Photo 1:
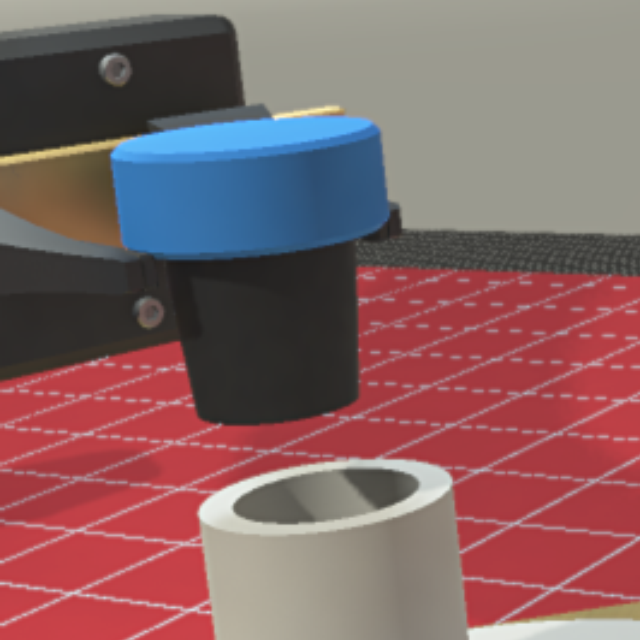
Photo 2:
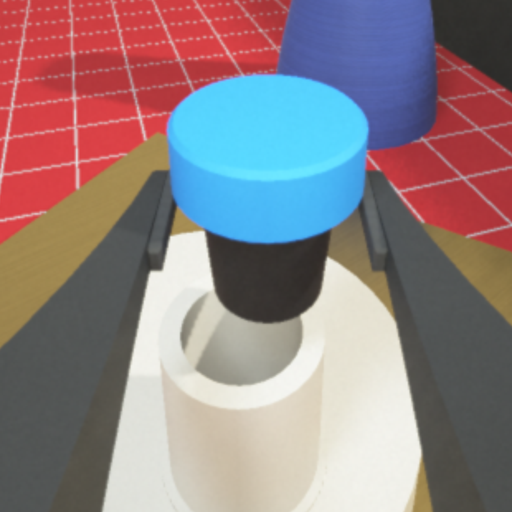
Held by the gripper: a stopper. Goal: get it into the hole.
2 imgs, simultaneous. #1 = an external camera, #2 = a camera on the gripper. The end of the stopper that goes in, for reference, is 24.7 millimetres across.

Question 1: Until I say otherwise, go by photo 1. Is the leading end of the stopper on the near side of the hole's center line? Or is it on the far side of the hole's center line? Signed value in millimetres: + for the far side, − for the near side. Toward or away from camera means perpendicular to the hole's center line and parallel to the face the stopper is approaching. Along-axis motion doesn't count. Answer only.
-2
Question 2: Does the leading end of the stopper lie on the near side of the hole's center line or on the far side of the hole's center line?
near side
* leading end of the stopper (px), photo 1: [278, 403]
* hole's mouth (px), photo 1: [326, 494]
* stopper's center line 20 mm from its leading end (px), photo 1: [261, 258]
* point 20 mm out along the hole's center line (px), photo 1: [309, 353]
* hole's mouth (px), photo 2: [242, 329]
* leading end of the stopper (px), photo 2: [267, 278]
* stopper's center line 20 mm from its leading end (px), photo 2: [267, 194]
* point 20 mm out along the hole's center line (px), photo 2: [240, 253]
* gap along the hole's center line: 14 mm
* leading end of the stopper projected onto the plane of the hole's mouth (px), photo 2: [267, 330]
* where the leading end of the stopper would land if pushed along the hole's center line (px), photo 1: [291, 504]
